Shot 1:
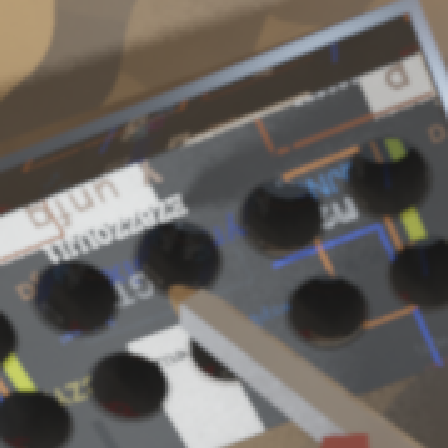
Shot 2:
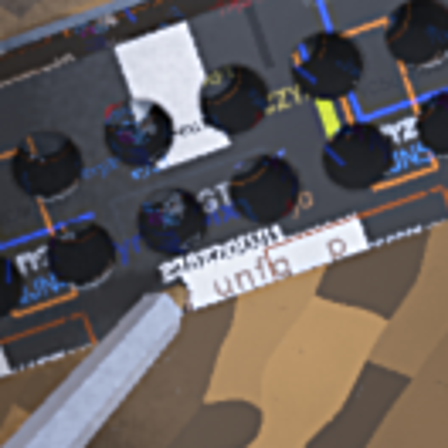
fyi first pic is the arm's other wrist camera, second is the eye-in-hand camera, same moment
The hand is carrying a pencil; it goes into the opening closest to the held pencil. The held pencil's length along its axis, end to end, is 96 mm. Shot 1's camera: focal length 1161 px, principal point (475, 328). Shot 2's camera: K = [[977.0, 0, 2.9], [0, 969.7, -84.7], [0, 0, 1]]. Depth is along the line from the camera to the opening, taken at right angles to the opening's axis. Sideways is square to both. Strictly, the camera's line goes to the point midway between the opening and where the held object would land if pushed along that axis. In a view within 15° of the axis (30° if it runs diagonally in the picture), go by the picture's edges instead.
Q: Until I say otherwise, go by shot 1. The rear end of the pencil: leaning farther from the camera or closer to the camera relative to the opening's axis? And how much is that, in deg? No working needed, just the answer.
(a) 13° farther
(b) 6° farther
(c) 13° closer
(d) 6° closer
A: c
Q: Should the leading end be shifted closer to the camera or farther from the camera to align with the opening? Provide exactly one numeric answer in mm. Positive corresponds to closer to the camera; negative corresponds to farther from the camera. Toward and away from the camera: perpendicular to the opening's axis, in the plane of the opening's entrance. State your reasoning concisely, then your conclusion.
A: Shot 1: leading end at (167, 286), opening at (177, 259)
Shot 2: leading end at (186, 284), opening at (173, 223)
Let g be the gap along the axis, d the offset away from shot 1's camera, and s the offset to the right in shot 1
s ≈ -0.6 mm
In shot 1 it looks 5.3 mm out along the axis: 0.43 g + 0.9 d = 5.3
In shot 2 it looks 12.3 mm out along the axis: 0.41 g - 0.65 d - 0.64 s = 12.3
Solving: g = 21.8 mm, d = -4.6 mm
Answer: -4.6
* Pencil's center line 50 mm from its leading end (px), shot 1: (304, 392)
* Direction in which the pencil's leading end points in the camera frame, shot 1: [-0.61, -0.36, 0.70]
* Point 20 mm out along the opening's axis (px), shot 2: (190, 260)
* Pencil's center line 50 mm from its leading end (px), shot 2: (80, 405)
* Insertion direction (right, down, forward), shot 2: [-0.01, -0.09, 1.00]
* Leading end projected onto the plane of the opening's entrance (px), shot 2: (168, 241)
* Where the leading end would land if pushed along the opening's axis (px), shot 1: (180, 240)
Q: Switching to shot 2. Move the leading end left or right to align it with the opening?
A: Right
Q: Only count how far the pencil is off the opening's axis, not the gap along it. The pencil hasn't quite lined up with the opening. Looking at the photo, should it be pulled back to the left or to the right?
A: It should be pulled back to the right.
